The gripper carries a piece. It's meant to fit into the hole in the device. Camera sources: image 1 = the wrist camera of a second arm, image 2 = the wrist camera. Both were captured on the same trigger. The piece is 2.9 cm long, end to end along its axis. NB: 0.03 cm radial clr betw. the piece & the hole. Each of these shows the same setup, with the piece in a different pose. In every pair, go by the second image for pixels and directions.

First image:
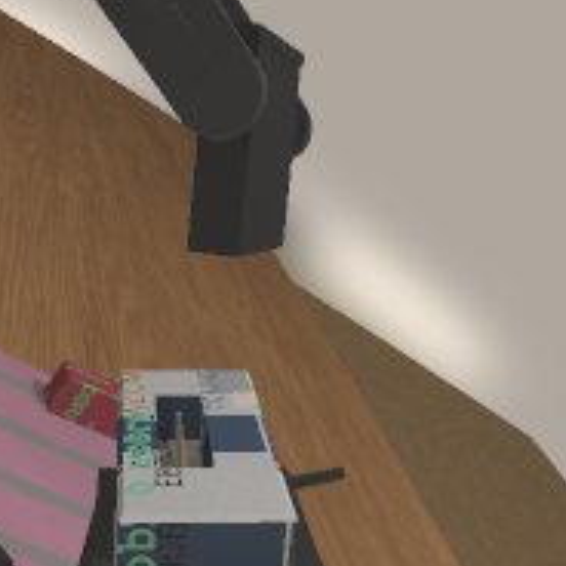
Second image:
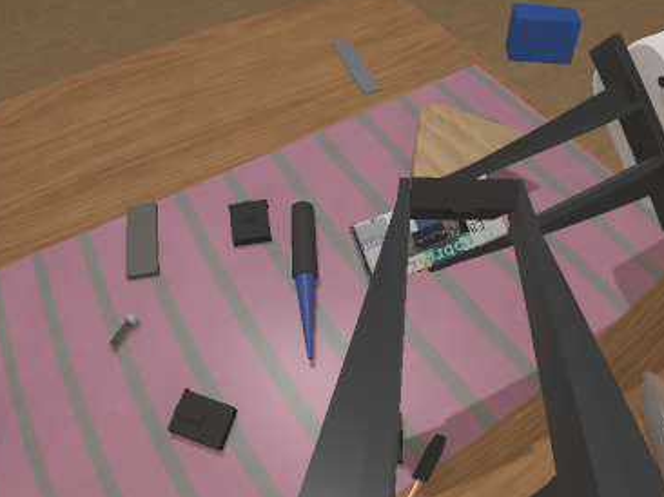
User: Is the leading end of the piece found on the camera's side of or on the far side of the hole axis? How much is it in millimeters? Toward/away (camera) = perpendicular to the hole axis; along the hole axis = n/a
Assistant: 0.9 mm to the camera's side
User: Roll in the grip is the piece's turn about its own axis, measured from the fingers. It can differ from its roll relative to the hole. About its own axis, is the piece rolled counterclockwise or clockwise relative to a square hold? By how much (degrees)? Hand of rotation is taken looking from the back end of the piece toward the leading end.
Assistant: 0°
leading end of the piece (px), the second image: (450, 208)
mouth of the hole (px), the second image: (433, 236)
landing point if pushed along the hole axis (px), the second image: (426, 215)

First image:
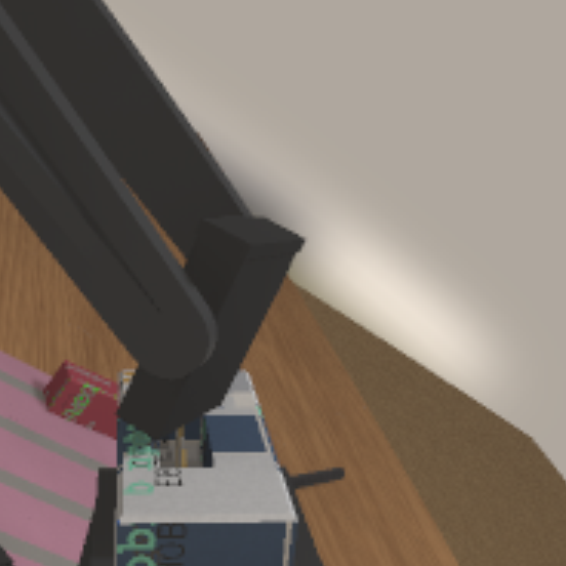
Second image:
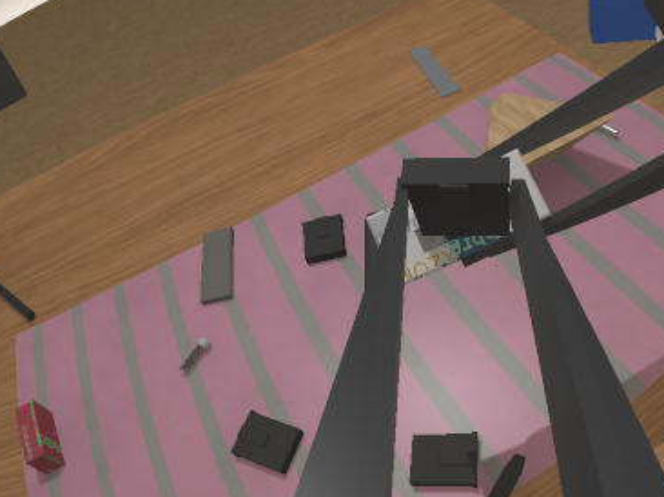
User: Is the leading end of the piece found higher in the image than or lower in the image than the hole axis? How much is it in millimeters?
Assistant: 1.0 mm lower
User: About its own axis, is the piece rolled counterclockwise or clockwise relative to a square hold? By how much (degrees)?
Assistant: 5° clockwise
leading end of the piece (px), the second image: (466, 225)
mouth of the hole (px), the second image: (458, 223)
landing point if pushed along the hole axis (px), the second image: (465, 227)

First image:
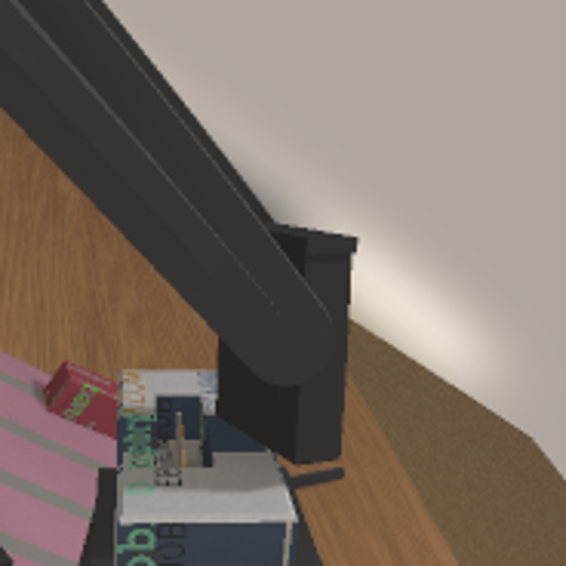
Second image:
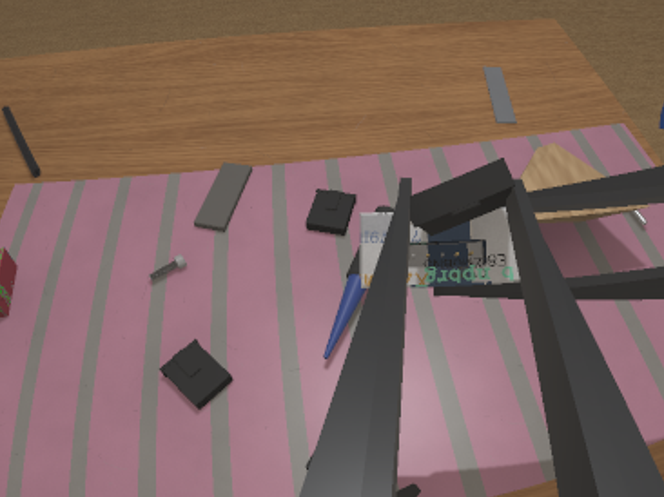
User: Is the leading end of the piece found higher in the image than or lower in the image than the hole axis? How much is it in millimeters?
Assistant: 12.4 mm higher
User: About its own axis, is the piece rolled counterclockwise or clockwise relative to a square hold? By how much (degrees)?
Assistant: 22° counterclockwise
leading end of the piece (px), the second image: (466, 209)
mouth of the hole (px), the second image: (442, 253)
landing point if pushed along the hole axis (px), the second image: (466, 210)

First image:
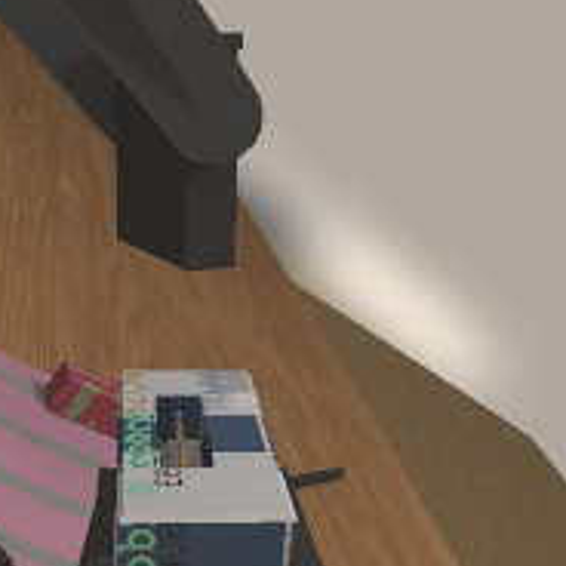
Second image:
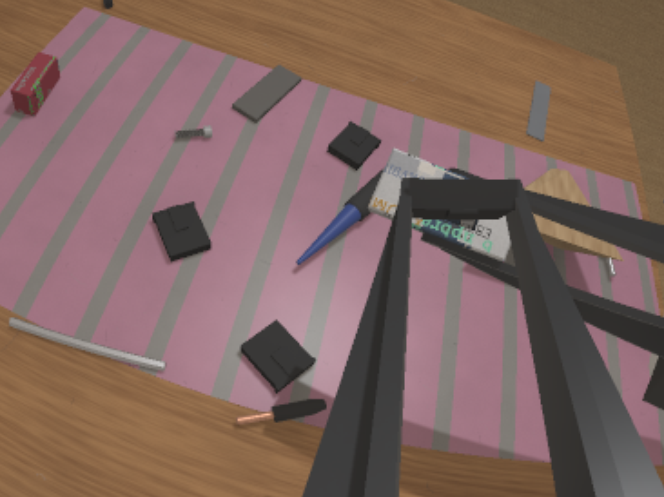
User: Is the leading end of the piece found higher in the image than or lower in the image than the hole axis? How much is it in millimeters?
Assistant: 2.6 mm lower
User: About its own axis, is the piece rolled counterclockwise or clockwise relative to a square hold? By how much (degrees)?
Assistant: 0°
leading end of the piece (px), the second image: (455, 207)
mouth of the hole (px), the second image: (444, 207)
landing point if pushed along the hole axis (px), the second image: (446, 215)

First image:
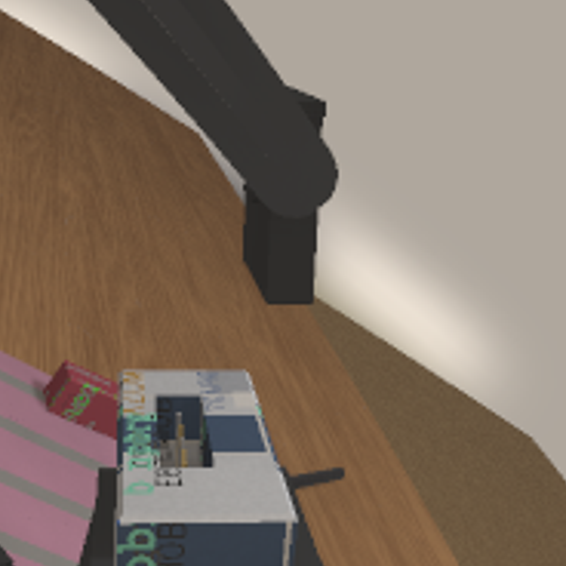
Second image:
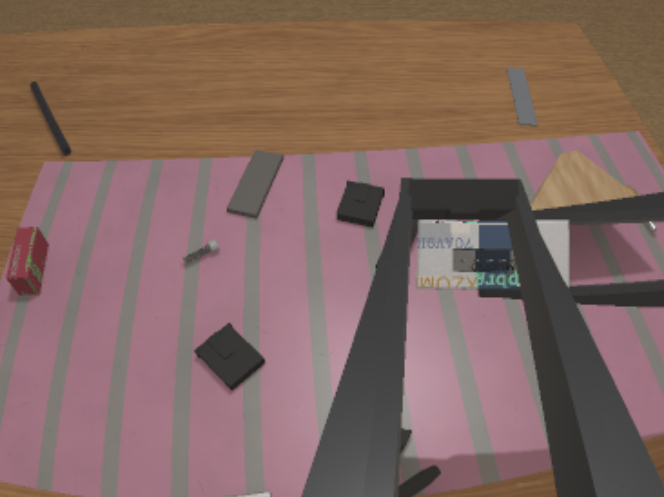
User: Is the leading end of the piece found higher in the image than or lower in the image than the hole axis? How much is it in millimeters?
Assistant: 14.9 mm higher
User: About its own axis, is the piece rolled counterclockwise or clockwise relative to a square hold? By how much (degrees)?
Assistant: 1° counterclockwise
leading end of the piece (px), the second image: (454, 207)
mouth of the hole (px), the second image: (491, 260)
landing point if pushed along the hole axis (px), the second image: (450, 214)
